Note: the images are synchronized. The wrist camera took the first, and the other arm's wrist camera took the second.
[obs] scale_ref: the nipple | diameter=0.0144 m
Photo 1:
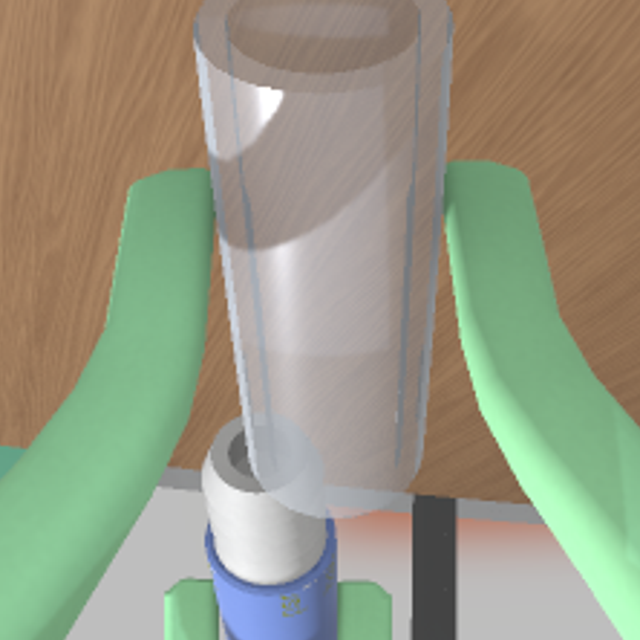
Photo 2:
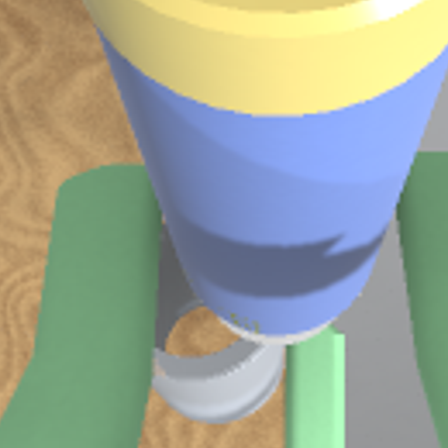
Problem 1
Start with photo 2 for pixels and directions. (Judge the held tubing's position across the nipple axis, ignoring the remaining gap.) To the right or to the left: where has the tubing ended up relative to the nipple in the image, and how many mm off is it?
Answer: To the left, 8.6 mm

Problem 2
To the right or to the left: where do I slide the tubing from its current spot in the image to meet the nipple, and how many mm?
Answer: To the right, 8.6 mm

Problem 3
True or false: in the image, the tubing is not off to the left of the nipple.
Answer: False
